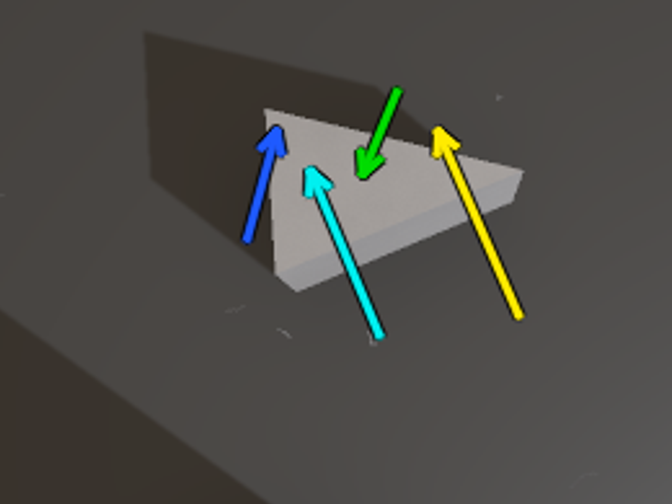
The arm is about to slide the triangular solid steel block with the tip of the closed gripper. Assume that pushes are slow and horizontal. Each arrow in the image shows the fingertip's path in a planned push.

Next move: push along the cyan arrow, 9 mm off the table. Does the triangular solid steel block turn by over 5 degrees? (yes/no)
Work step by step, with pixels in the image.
The push goes from (379, 335) to (310, 171).
In the image, it goes mostly up.
The center of mass is at (360, 199). Projected to the push's height, it's at (363, 207).
The push's line passes left of the center of mass.
Pushing up, left of the center of mass, turns it clockwise.
Answer: yes
